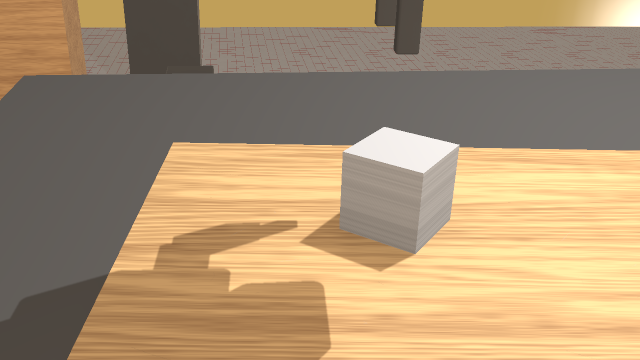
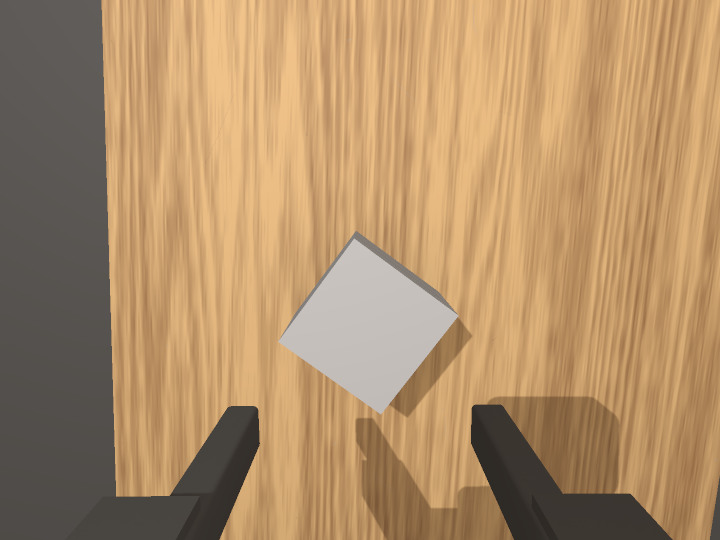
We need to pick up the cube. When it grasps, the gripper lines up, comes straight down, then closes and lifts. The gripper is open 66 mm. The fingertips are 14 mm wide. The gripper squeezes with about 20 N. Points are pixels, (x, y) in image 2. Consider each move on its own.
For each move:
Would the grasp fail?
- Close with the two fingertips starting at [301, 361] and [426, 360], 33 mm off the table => Yes.
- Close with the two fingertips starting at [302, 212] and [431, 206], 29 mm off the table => Yes.
